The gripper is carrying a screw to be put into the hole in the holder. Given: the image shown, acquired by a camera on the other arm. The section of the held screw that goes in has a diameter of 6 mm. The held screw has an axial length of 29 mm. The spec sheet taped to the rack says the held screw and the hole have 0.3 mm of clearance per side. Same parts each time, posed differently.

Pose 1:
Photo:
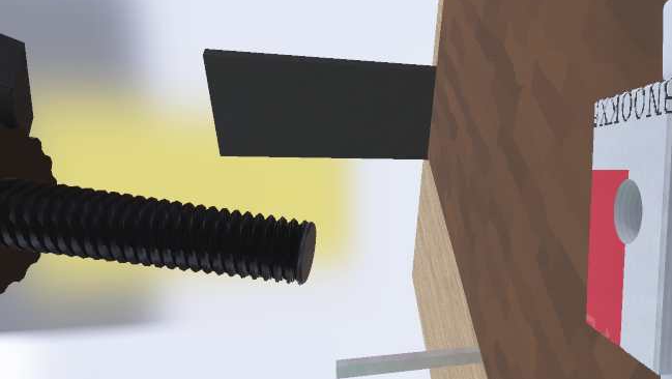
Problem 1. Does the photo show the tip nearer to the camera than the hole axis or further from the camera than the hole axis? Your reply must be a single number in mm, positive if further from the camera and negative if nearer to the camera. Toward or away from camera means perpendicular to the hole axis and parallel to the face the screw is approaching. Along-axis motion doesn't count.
2.3

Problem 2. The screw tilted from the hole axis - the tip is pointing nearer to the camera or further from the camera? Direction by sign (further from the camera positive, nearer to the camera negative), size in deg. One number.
-4

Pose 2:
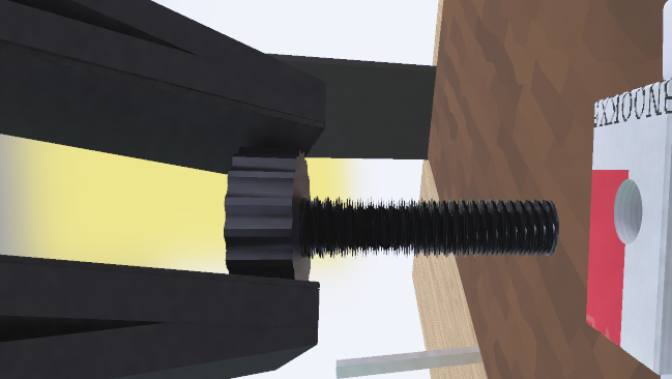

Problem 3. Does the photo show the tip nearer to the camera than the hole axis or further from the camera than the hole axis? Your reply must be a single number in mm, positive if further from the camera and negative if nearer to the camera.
3.6

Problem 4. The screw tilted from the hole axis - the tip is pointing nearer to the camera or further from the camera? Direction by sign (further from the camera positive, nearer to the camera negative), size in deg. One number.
0

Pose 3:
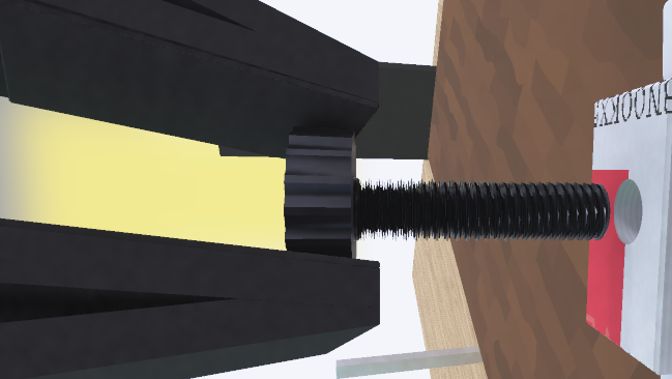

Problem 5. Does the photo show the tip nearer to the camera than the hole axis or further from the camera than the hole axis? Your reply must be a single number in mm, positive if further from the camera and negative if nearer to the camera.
1.6

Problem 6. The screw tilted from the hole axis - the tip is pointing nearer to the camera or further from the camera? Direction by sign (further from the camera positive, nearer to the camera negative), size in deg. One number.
0

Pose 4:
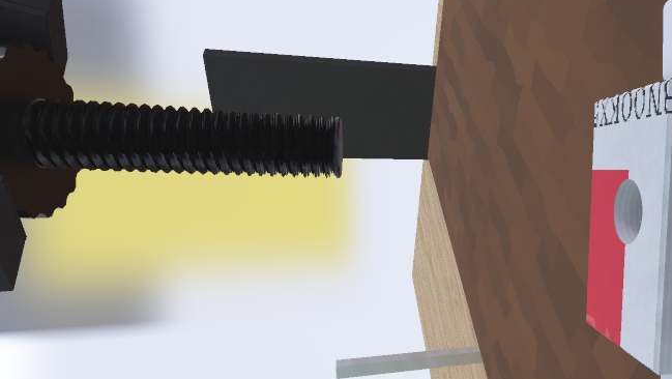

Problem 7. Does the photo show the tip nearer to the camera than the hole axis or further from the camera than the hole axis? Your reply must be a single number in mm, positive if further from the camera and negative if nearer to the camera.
4.9

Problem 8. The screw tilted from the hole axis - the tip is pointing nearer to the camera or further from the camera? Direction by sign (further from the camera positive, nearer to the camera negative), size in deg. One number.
0

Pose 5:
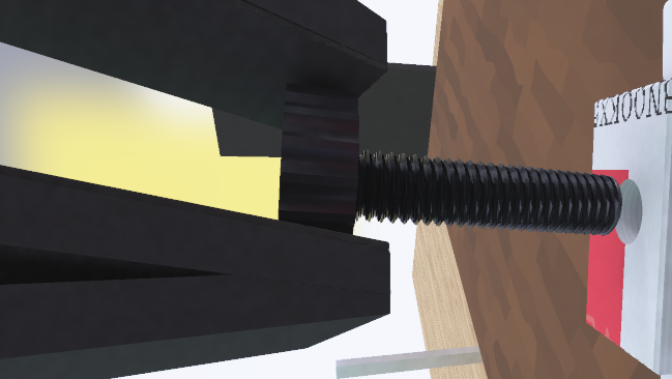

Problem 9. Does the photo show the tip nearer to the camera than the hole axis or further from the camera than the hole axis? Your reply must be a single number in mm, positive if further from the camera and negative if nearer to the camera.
-1.3

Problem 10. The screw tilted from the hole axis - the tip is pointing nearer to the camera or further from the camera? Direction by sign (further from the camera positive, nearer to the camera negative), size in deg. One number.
8

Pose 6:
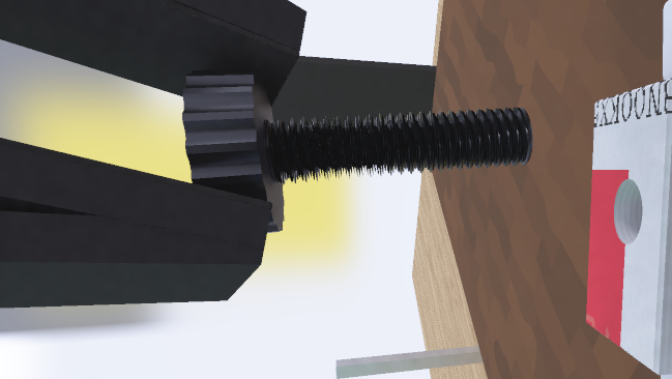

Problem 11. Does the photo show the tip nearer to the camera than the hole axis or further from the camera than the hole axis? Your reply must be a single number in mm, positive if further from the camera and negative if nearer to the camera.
4.6

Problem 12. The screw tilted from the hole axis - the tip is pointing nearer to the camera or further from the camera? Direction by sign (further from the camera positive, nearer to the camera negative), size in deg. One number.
3
